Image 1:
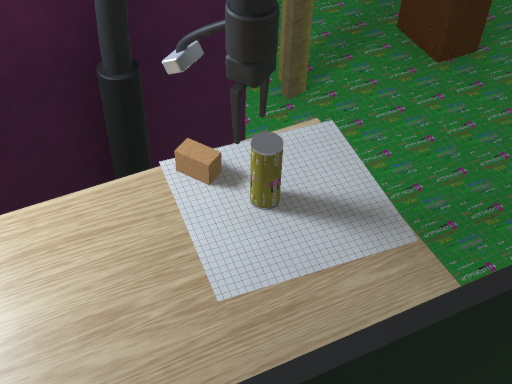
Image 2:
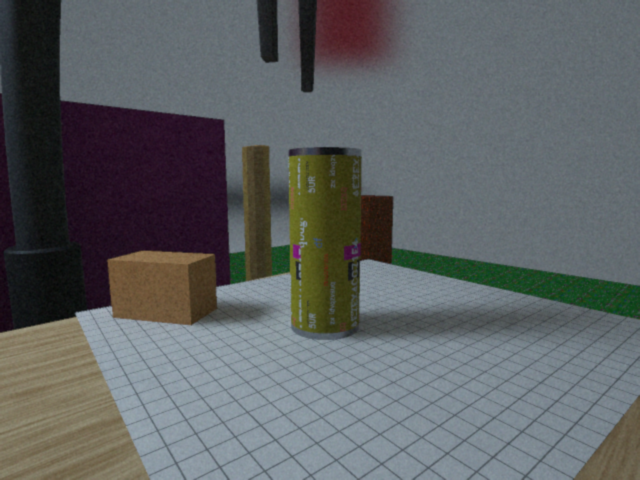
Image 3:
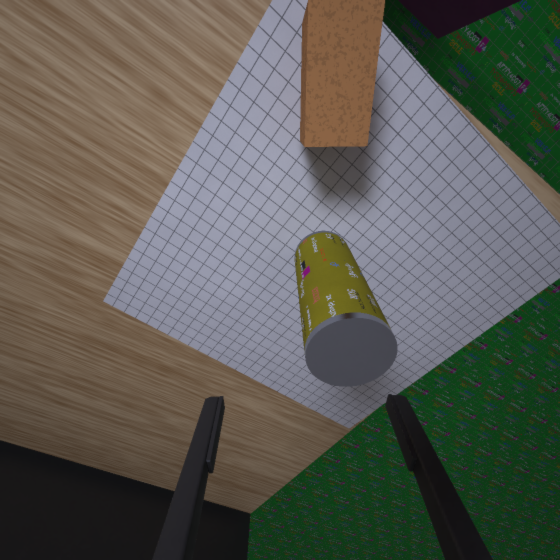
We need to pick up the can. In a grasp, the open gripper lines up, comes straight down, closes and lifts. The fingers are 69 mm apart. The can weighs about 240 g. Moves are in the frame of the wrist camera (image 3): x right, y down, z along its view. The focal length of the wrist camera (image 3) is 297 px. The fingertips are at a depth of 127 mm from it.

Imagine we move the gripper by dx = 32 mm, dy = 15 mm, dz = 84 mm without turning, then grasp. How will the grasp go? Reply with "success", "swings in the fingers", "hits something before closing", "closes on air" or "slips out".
closes on air

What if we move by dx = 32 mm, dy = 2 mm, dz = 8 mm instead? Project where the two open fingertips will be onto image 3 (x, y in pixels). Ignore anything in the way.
(298, 399) and (450, 397)

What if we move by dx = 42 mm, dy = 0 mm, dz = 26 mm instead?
(316, 380) and (450, 379)
